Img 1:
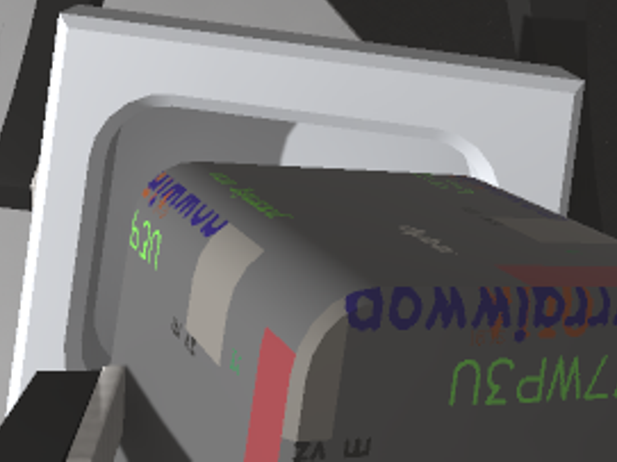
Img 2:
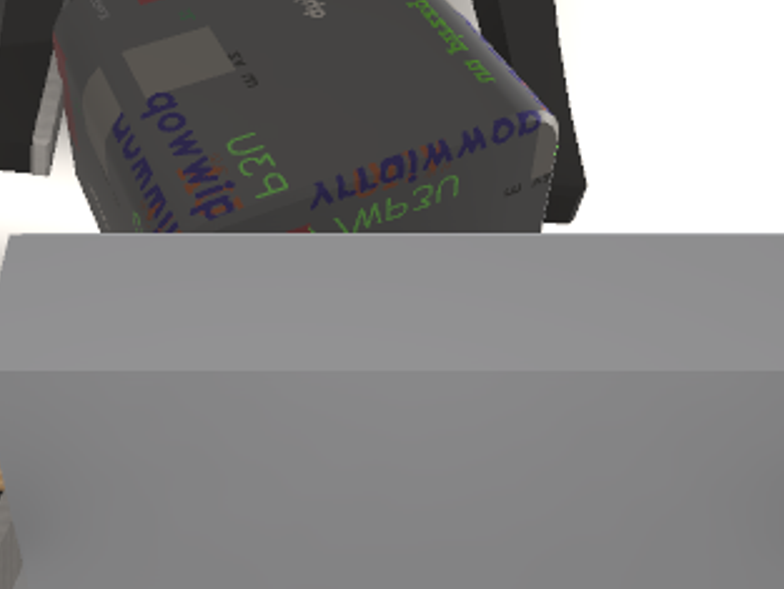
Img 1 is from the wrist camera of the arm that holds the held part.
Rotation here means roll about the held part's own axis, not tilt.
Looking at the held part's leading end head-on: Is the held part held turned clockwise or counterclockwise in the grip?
Counterclockwise
